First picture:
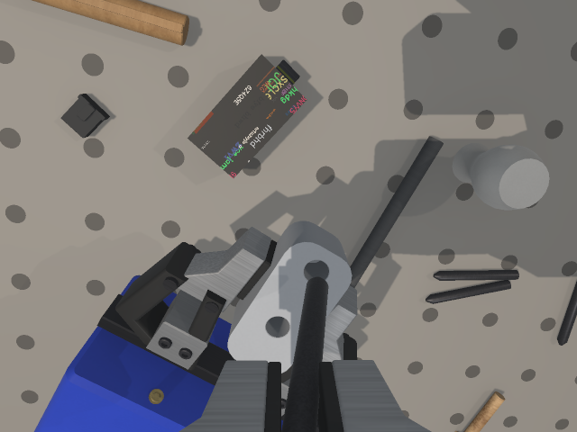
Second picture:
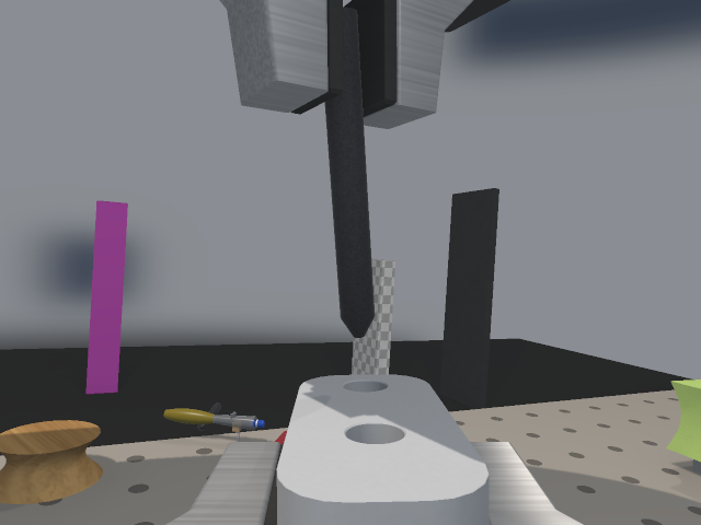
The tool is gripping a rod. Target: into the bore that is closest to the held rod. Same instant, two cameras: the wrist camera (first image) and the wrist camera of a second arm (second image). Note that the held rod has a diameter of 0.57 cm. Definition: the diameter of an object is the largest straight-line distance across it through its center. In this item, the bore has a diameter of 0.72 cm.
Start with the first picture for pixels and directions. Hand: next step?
Swing the rod's tail end 9.4° right and 5.1° to the near side, pivoting on its tip. Shift the rod 1.5 mm to the far side. Then slide it straight in.
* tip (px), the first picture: (318, 279)
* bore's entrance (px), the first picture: (316, 271)
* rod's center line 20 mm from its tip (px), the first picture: (312, 328)
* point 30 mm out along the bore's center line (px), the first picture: (326, 331)
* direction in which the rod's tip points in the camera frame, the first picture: [0.13, -0.40, 0.91]
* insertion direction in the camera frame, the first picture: [-0.01, -0.30, 0.95]
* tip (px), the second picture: (358, 336)
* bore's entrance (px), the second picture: (365, 385)
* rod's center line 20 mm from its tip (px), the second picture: (351, 216)
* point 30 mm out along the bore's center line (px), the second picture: (363, 203)
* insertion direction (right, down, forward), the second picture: [0.01, 1.00, 0.02]
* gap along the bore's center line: 8.0 mm
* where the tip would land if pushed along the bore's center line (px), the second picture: (359, 383)
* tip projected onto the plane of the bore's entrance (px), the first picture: (316, 266)
